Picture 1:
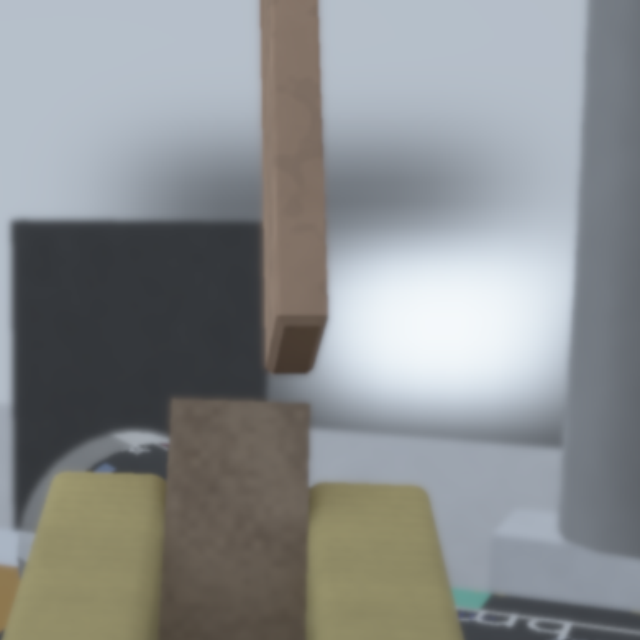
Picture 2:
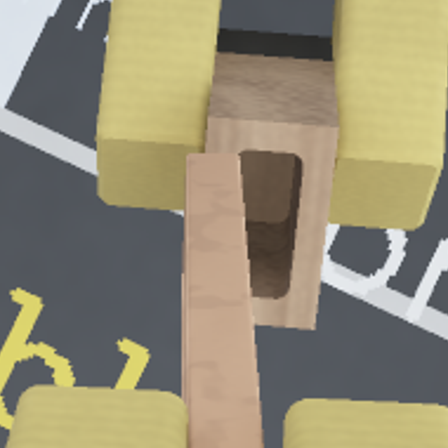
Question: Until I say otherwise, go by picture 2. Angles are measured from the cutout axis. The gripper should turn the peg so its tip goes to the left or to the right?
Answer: So the tip goes to the right.
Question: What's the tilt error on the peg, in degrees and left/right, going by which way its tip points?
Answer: 2.6° left
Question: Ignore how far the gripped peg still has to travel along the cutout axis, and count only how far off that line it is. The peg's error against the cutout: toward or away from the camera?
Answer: Toward
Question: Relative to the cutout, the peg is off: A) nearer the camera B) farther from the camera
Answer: A
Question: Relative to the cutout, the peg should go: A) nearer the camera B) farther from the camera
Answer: B
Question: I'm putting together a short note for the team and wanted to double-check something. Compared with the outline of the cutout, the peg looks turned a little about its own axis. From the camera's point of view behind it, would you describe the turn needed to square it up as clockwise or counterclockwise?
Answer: Clockwise
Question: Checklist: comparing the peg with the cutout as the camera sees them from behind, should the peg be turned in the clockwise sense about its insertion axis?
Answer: Yes
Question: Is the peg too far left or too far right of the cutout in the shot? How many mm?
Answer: Left, 4 mm
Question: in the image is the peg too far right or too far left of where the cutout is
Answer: too far left
